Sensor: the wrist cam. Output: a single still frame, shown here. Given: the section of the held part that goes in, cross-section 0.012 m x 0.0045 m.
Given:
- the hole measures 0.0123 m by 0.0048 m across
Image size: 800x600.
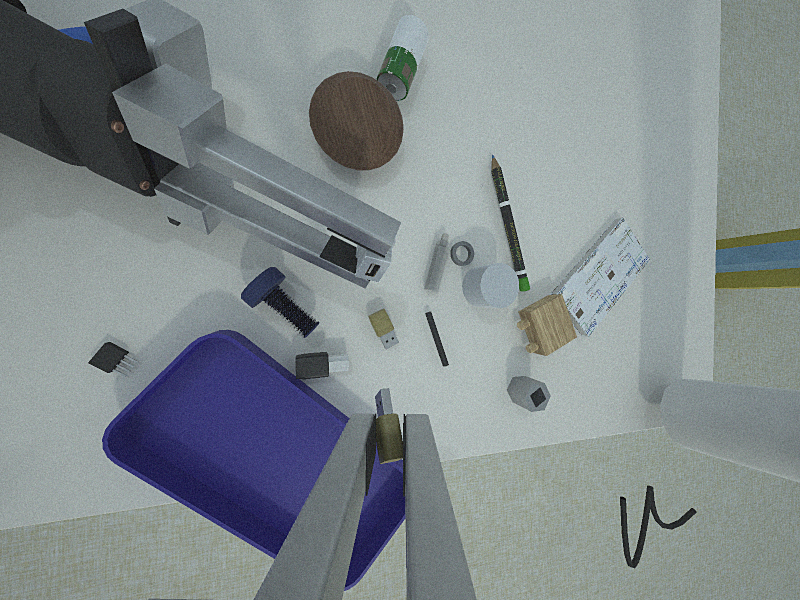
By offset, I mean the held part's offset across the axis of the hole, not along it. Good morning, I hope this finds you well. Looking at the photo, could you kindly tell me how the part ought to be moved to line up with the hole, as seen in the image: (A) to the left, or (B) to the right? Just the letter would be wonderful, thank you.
A

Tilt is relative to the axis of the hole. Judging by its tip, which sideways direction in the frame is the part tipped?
Left

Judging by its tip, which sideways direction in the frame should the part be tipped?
Right

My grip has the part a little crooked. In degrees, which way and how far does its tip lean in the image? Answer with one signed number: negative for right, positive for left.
12°

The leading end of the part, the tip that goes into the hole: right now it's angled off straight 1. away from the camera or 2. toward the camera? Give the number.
1

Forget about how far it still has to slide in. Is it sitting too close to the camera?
No
